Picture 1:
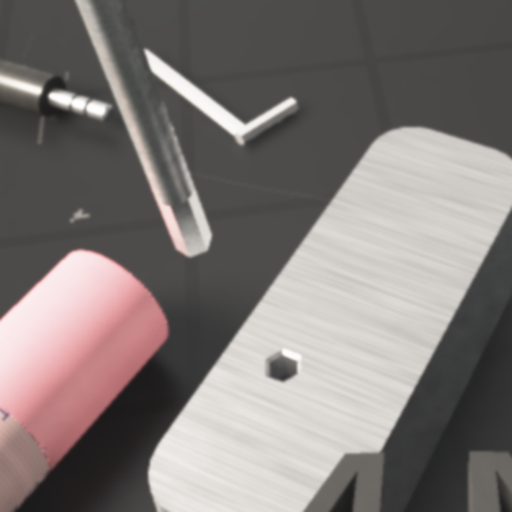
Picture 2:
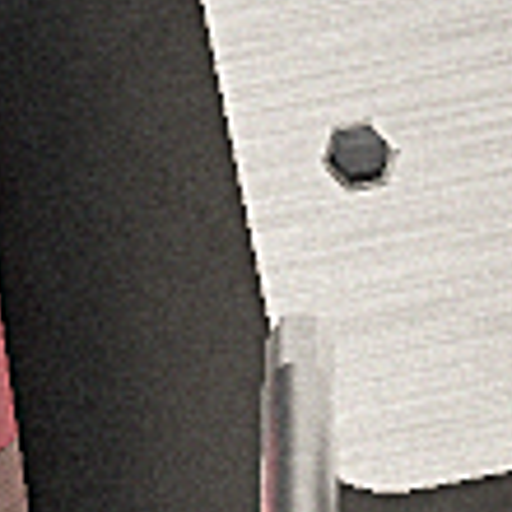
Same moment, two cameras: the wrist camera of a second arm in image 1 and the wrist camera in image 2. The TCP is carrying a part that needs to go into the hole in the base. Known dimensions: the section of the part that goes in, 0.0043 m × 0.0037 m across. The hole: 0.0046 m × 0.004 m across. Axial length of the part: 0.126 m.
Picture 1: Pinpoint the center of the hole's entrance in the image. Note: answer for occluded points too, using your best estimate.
[283, 366]

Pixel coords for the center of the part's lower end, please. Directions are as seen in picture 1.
[194, 243]

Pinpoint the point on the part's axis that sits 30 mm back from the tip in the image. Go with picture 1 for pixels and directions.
[126, 64]

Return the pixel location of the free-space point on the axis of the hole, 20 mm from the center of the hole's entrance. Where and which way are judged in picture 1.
[269, 273]

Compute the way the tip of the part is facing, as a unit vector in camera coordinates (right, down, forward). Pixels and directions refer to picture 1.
[0.05, 0.68, 0.73]

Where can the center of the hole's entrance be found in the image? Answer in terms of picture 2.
[360, 156]

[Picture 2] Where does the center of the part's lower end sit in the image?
[299, 340]

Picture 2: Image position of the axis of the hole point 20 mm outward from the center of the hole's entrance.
[365, 204]

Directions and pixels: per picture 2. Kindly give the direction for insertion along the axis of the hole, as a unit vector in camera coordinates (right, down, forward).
[-0.02, -0.19, 0.98]

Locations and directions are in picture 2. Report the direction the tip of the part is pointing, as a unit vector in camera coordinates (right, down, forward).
[-0.02, -0.30, 0.95]

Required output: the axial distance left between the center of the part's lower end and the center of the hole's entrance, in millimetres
29.4 mm

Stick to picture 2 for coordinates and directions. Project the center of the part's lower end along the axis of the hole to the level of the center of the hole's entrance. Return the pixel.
[299, 254]

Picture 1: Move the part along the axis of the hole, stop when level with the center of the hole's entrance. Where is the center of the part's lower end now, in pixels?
[224, 386]

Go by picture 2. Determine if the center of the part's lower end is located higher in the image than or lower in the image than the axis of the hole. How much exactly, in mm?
Lower, 7.0 mm

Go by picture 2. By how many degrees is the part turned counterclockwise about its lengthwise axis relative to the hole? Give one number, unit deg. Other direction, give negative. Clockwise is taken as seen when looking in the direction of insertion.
-12

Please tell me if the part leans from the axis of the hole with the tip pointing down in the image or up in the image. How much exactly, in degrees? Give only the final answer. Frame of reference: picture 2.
Up, 7 degrees

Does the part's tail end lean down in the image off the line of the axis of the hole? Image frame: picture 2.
Yes

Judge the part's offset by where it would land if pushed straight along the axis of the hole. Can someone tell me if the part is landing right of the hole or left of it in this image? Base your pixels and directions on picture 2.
It's landing left of it.

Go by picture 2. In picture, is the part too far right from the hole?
No

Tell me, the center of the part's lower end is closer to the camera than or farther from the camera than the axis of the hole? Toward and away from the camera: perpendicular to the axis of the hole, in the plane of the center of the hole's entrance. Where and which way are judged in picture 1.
Closer
